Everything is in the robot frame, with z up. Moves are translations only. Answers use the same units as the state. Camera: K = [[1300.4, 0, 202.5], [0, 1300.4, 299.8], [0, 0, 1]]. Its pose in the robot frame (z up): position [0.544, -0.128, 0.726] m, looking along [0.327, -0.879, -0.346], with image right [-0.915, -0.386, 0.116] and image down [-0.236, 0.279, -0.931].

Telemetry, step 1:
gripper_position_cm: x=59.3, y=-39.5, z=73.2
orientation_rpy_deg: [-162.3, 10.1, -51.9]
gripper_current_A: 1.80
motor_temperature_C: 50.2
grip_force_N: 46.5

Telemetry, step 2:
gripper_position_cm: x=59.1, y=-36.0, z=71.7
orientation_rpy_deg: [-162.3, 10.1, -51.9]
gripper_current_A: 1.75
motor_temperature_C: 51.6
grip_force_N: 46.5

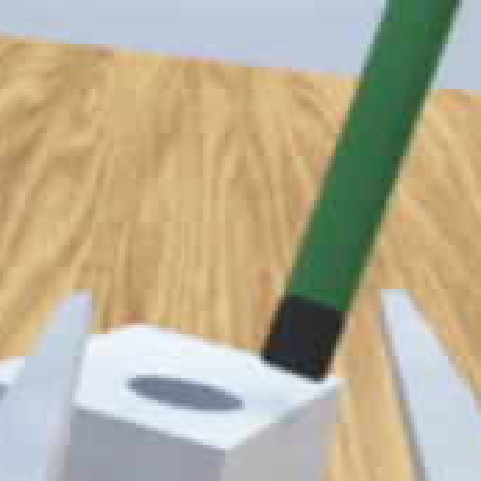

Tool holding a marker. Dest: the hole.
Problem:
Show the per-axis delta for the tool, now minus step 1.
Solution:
x=-0.2, y=3.5, z=-1.5

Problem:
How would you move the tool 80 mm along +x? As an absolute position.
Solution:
x=67.1, y=-36.0, z=71.7
